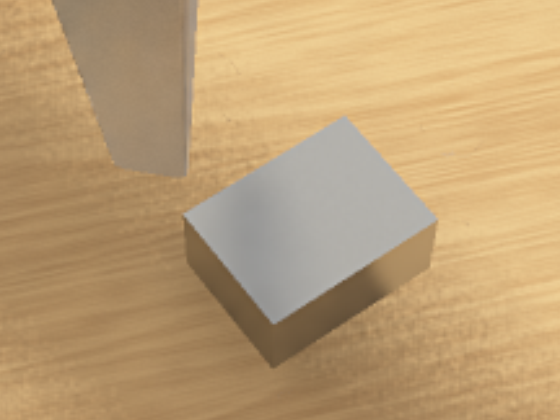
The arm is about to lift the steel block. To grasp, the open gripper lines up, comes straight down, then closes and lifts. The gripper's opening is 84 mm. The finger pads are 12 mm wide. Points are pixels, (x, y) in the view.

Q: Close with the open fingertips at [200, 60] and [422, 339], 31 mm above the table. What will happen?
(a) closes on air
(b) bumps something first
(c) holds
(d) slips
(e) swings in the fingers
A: a
